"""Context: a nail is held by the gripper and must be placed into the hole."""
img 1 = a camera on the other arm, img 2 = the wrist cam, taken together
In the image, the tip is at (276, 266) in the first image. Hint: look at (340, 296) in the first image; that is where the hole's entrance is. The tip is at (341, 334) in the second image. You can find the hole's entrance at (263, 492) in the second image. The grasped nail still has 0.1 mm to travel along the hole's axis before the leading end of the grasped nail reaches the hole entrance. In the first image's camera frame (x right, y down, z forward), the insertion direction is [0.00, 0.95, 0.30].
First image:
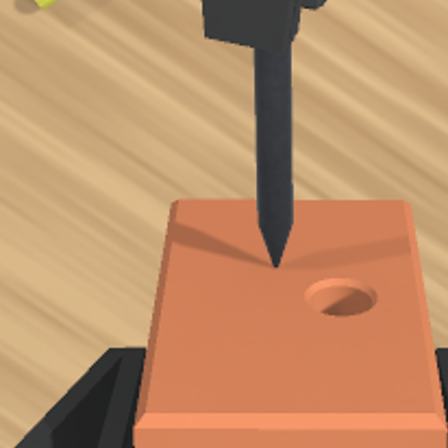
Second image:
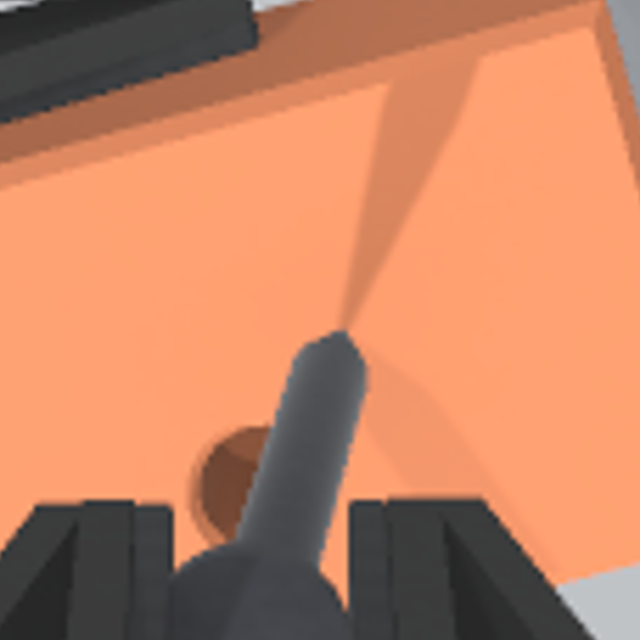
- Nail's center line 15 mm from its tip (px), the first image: (273, 134)
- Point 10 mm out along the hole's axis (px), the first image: (342, 201)
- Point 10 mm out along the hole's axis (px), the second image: (259, 578)
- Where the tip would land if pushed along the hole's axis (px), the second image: (341, 333)
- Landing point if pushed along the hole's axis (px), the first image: (276, 267)

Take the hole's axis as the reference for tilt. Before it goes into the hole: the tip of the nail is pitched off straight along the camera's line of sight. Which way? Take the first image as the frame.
Away from the lens

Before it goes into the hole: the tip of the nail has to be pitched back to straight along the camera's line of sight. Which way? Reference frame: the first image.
Toward the lens

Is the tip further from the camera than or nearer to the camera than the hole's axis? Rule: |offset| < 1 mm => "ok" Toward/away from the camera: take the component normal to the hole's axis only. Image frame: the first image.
Further

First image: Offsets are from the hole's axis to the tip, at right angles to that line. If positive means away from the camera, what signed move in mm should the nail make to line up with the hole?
-5.4 mm

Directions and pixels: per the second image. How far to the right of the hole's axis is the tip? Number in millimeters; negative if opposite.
3.4

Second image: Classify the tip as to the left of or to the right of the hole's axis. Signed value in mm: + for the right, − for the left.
3.4

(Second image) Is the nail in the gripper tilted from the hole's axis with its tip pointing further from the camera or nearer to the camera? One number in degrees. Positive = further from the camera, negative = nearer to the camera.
-1
